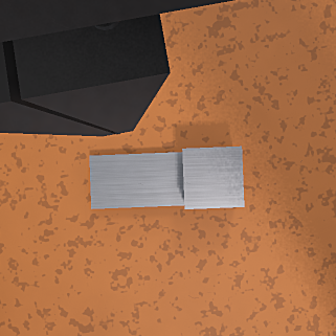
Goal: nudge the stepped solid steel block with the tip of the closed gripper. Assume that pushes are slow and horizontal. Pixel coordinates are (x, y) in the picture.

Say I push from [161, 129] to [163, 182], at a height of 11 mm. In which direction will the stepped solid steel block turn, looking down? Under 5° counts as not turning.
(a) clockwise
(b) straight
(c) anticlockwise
c
